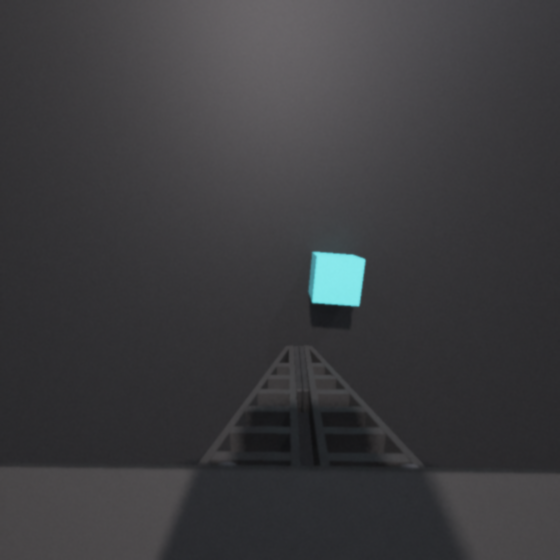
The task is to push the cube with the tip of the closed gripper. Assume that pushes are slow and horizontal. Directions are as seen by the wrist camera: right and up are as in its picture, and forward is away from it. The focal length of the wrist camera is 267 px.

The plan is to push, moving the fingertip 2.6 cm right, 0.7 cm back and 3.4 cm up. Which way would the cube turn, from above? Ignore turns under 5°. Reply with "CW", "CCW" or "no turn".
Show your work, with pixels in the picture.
The push goes from (298, 355) to (357, 284).
In the picture, it goes mostly up.
The center of mass is at (334, 277).
The push's line passes right of the center of mass.
Pushing up, right of the center of mass, turns it counterclockwise.
Answer: CCW

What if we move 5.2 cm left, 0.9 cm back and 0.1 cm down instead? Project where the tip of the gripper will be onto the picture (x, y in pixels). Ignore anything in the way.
(183, 362)

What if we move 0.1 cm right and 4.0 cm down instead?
(301, 438)

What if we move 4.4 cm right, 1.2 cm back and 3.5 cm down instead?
(401, 443)

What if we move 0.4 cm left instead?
(290, 355)
